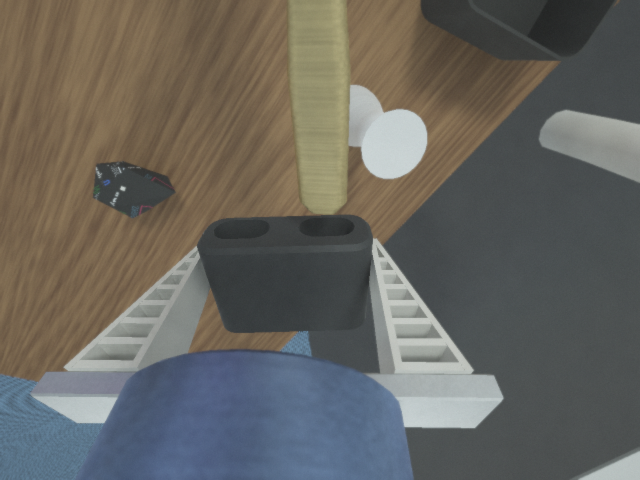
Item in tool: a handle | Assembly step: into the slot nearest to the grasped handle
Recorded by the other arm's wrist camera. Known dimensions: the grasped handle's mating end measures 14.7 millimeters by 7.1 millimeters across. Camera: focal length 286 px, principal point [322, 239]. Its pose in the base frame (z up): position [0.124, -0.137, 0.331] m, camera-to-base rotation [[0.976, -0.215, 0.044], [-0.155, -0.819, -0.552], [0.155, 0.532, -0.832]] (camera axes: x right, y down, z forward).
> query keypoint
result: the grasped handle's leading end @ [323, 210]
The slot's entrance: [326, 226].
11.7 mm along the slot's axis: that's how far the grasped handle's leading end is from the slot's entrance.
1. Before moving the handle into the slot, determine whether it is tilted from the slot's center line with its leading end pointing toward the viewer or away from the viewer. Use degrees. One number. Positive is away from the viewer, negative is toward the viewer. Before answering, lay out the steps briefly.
If it were straight, the handle would be seen about 61° from end-on
It's seen about 55° from end-on
Its rear end leans 61 - 55 = 6° toward the viewer, so its leading end points away from the viewer
Answer: 6

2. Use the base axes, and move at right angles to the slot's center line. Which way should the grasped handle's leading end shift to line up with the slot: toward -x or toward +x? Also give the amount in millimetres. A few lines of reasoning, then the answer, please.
Move to the right ≈ 1.0 mm, along [0.98, -0.13, 0.15]
Move away from the viewer ≈ 8.9 mm, along [0.16, 0.02, -0.99]
x: 1.0 × 0.98 + 8.9 × 0.16 = 2.4 mm
Answer: +x, 2.4 mm

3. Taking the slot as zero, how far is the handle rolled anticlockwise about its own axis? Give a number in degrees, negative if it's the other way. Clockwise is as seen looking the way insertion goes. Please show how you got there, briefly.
Across its leading end, its midline runs from [309, 209] to [337, 211]
Matched to the slot, that would run from [309, 210] to [337, 209]
So it's rolled about 10° clockwise
Answer: -10

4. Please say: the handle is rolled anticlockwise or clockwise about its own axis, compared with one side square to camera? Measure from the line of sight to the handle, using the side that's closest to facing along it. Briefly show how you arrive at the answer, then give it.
Across its leading end, its midline runs from [309, 209] to [337, 211]
Square to the camera, that would run from [309, 210] to [337, 209]
So it's rolled about 10° clockwise
Answer: clockwise

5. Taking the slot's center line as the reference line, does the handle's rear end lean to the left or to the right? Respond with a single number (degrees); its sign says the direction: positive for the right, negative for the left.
0

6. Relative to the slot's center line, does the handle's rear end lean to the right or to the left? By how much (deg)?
0°

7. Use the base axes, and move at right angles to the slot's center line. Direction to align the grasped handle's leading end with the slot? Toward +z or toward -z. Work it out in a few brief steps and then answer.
Move to the right ≈ 1.0 mm, along [0.98, -0.13, 0.15]
Move away from the viewer ≈ 8.9 mm, along [0.16, 0.02, -0.99]
z: 1.0 × 0.15 + 8.9 × -0.99 = -8.7 mm
Answer: -z

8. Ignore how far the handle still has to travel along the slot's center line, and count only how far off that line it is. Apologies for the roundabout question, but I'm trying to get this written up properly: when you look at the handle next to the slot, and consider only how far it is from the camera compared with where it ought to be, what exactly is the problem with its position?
It's too close to the camera

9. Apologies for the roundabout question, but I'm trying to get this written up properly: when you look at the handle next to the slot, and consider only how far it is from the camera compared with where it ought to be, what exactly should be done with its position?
Move it farther from the camera

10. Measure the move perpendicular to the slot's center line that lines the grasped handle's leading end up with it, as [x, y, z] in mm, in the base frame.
[2.3, 0.0, -8.6]

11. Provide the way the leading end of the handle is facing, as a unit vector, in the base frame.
[-0.10, -0.99, -0.13]
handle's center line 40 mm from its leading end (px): [318, 64]
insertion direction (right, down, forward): [0.02, 0.82, 0.57]
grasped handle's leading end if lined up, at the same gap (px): [326, 197]
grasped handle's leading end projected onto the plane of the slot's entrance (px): [324, 240]
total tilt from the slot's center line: 6°
